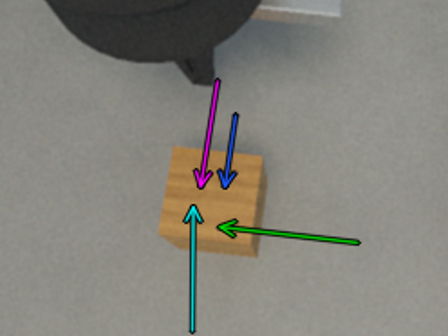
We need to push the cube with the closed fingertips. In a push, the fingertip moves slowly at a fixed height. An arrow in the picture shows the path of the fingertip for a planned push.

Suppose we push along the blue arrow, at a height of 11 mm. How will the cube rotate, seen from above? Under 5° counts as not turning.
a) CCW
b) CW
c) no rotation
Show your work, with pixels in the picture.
The push goes from (235, 115) to (224, 186).
In the picture, it goes mostly down.
The center of mass is at (218, 205).
The push's line passes through the center of mass.
Pushing down, through the center of mass, slides it with almost no turn.
Answer: c
